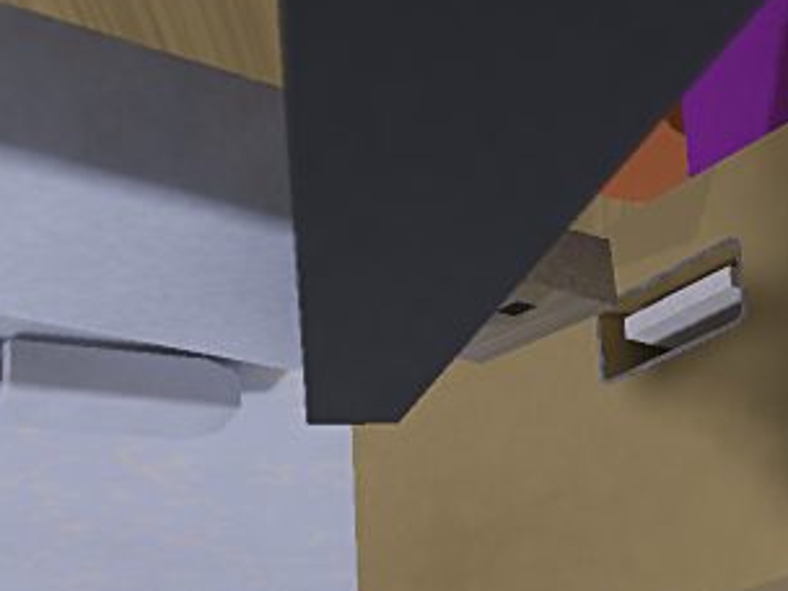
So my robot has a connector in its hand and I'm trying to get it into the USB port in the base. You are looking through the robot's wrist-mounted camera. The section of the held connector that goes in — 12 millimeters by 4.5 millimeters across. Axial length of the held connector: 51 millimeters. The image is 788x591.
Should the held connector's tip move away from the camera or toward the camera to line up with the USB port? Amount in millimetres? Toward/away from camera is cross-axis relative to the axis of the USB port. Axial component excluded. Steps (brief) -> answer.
Tip at (544, 303), USB port at (667, 313)
Gap along the axis ≈ 5.9 mm
Pushed straight in, it lands at (615, 321)
Its miss has a component of 48.2 px away from the camera
Scale that way ≈ 10.11 px/mm
Offset = 48.2 / 10.11 = 4.8 mm
=> toward, 4.8 mm
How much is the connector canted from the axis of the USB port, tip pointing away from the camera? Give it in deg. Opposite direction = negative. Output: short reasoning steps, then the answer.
Tip at (544, 303)
30 mm back along its center line: (163, 210)
If it were straight, that would be at (124, 202)
The difference has a component of 34.4 px toward the camera
At about 7.76 px/mm, that's 34.4 / 7.76 = 4.4 mm
Its tail end leans asin(4.4 / 30) = 8° that way, so its tip points away from the camera
=> 8
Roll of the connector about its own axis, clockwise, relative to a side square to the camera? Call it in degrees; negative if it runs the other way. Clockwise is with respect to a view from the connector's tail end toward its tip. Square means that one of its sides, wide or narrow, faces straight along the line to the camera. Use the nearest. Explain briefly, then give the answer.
Across its tip, its midline runs from (540, 270) to (548, 337)
Square to the camera, that would run from (553, 269) to (535, 338)
So it's rolled about 29° counterclockwise
=> -29
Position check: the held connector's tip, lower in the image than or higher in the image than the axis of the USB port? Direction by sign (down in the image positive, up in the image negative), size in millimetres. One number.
1.2
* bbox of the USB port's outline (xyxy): [599, 240, 742, 382]
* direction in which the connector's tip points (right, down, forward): [0.77, 0.10, 0.62]
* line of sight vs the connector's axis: 45°
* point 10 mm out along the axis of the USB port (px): (543, 282)
